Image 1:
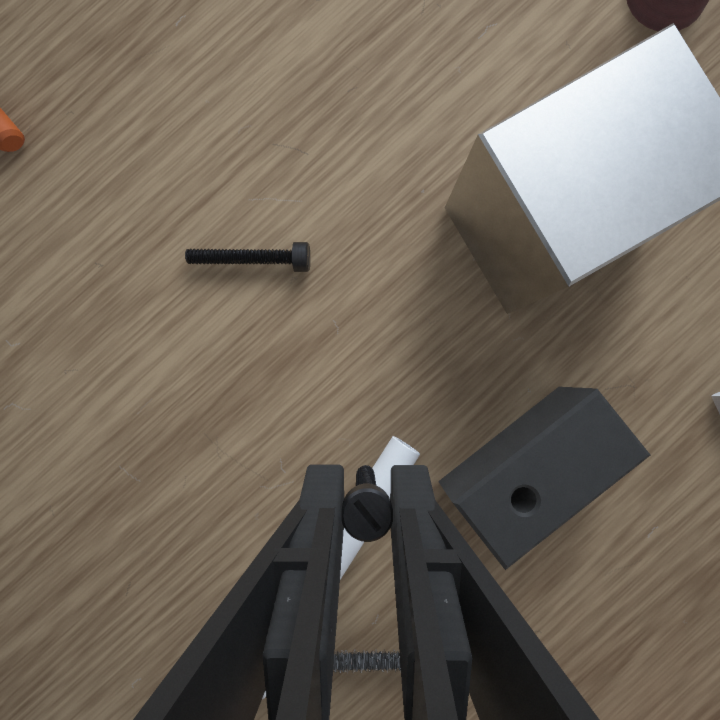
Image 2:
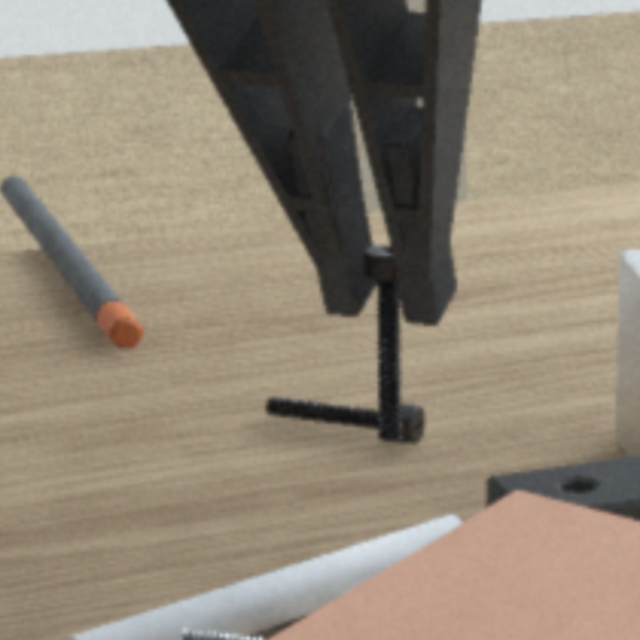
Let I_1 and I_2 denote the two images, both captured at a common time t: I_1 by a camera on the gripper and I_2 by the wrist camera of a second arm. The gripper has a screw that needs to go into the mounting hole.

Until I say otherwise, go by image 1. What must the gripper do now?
Shift the screw 34 mm right and 6 mm down in the image. Then guide it straight in.
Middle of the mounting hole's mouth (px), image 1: (524, 500)
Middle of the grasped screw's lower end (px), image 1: (365, 474)
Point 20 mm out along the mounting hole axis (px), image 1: (565, 532)
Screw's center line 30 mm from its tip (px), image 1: (367, 513)
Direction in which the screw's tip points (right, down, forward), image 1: [0.00, 0.06, 1.00]
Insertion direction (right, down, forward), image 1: [0.02, 0.04, 1.00]
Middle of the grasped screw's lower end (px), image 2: (389, 438)
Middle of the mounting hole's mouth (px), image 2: (578, 484)
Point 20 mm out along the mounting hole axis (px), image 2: (580, 363)
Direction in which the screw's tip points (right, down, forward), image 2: [-0.03, 0.90, 0.44]
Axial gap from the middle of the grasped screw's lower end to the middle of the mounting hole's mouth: 1 mm
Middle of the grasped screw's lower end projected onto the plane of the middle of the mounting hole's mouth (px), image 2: (390, 445)
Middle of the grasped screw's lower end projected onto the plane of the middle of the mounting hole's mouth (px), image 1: (365, 473)
